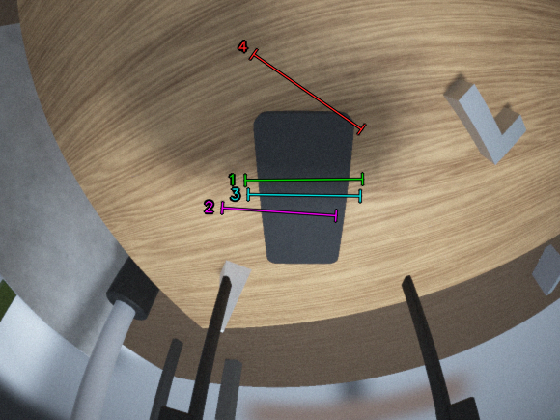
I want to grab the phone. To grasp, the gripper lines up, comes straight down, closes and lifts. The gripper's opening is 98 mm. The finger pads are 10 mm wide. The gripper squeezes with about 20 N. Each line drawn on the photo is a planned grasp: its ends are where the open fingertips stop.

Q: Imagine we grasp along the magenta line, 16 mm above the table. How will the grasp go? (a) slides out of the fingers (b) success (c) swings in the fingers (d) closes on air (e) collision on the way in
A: d
